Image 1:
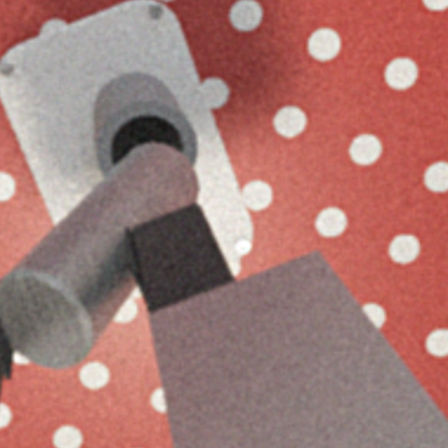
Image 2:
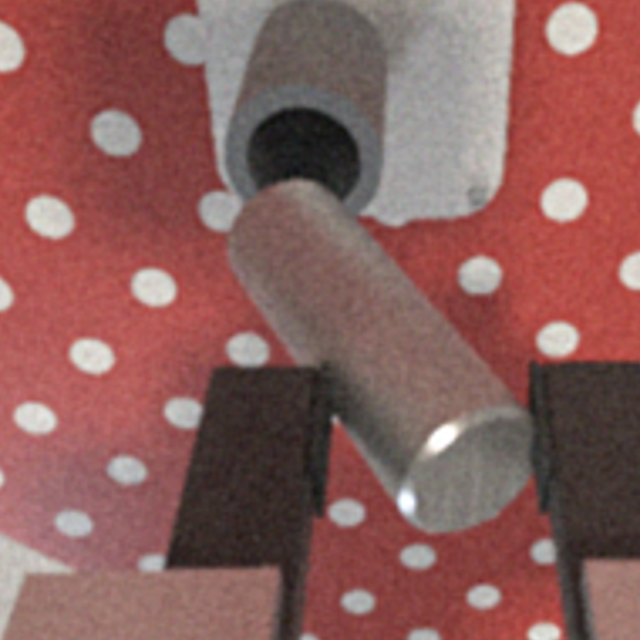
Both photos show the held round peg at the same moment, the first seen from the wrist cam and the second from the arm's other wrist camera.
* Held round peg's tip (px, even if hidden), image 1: (160, 180)
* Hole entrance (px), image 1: (147, 150)
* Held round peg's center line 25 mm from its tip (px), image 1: (117, 230)
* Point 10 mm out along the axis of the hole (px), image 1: (150, 161)
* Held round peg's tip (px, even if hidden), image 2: (285, 235)
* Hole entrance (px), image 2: (303, 161)
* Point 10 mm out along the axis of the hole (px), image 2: (298, 189)
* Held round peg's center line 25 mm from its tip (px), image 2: (356, 324)
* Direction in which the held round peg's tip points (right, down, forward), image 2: [-0.50, -0.61, 0.62]
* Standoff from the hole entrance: 25.1 mm
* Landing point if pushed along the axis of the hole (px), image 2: (298, 160)
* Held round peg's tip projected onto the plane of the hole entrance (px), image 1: (150, 150)
